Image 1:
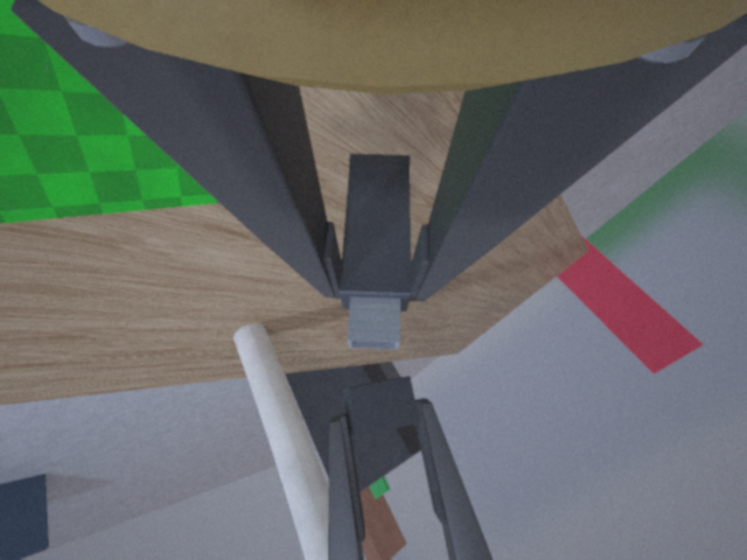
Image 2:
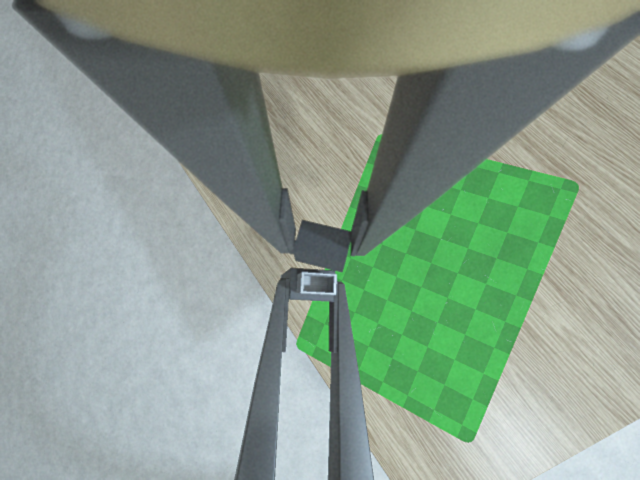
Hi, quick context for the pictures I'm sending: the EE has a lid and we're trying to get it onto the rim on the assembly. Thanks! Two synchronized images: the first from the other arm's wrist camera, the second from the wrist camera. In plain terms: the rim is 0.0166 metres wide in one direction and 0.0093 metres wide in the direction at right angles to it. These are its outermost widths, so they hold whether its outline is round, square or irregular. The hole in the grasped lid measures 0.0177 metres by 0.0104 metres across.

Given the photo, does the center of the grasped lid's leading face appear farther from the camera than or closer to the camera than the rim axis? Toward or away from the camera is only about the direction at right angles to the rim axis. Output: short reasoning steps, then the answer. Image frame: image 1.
Image 1: leading end at (375, 382), rim at (373, 344)
Image 2: leading end at (322, 252), rim at (319, 283)
Let g be the gap along the axis, d the offset away from image 1's camera, and s the offset to the right in image 1
s ≈ 1.0 mm
In image 1 it looks 12.8 mm out along the axis: 0.97 g + 0.26 d = 12.8
In image 2 it looks -13.1 mm across the axis (down is positive): -0.97 d - 0.24 s = -13.1
Solving: g = 9.6 mm, d = 13.3 mm
=> Farther

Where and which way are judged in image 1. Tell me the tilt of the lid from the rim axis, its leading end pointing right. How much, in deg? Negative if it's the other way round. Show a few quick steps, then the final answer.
Leading end at (375, 382)
10 mm back along its center line: (381, 412)
If it were straight, that would be at (374, 413)
The difference has a component of 6.4 px right
At about 2.97 px/mm, that's 6.4 / 2.97 = 2.2 mm
Its tail end leans asin(2.2 / 10) = 13° that way, so its leading end points left
=> -13

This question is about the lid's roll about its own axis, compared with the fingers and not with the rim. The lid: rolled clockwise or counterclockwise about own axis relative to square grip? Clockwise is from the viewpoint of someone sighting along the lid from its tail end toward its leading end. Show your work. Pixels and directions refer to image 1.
Across its leading end, its midline runs from (345, 388) to (403, 376)
Square in the fingers, that would run from (345, 388) to (405, 376)
So it's rolled about 12° clockwise
=> Clockwise

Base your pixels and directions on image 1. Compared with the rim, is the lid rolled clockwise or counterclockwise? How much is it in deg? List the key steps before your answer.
Across its leading end, its midline runs from (345, 388) to (403, 376)
Matched to the rim, that would run from (345, 388) to (405, 376)
So it's rolled about 12° clockwise
=> 12° clockwise

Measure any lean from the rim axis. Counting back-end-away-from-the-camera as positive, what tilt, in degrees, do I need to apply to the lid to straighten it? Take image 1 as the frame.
-9 degrees

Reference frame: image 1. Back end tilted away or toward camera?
away
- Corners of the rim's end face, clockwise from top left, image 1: (347, 340), (400, 341), (398, 349), (349, 347)
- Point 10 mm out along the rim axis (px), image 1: (372, 376)
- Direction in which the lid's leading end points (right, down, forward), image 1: [-0.18, -0.94, 0.29]
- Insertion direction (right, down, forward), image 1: [0.03, -0.90, 0.43]
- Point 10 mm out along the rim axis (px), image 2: (323, 282)
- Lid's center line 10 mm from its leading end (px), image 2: (322, 245)
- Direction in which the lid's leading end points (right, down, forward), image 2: [0.00, 0.33, 0.94]
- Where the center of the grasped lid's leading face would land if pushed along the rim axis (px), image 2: (318, 255)
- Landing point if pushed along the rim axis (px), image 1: (376, 354)
